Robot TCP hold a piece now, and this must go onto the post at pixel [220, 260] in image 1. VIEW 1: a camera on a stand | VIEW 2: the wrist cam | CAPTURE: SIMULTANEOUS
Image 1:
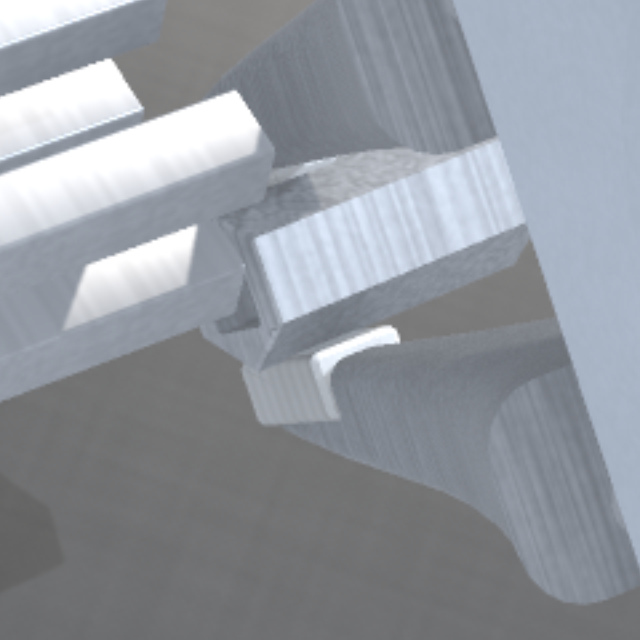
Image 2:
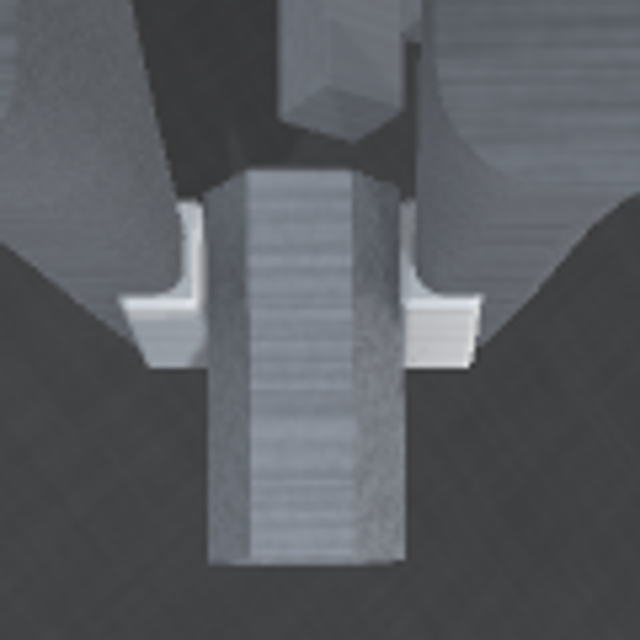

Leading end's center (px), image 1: (226, 290)
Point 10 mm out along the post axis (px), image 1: (332, 218)
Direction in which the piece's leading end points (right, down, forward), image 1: [-0.84, 0.35, -0.41]
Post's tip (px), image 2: (341, 114)
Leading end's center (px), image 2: (303, 188)
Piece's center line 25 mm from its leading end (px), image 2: (307, 540)
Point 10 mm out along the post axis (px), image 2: (340, 255)
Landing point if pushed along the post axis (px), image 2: (303, 155)
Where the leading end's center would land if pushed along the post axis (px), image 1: (198, 301)

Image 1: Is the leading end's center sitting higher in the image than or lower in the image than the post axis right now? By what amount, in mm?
Lower, 2.3 mm

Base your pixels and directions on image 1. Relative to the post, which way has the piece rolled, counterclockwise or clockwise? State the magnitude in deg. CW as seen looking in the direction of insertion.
Counterclockwise, 34 degrees

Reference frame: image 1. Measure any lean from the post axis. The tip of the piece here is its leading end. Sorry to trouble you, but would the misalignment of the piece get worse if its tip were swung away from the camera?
No

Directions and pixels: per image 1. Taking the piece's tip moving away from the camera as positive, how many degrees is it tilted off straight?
-8°

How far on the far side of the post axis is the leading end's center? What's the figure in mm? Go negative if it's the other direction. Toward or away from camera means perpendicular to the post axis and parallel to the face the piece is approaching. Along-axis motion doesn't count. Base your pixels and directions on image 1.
6.9

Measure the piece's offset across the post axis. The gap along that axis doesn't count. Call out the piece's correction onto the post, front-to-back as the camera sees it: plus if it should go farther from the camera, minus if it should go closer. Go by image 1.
-6.9 mm

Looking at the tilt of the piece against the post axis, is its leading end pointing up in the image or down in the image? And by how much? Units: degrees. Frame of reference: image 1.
Down, 1 degree

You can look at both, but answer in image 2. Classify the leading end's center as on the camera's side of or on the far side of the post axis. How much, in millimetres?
Far side, 6.8 mm

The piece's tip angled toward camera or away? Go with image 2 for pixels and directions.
toward

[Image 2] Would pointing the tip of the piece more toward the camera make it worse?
Yes

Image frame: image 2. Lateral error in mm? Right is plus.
-2.6 mm

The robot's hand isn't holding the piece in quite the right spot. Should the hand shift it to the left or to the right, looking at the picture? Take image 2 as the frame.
It should shift it to the right.
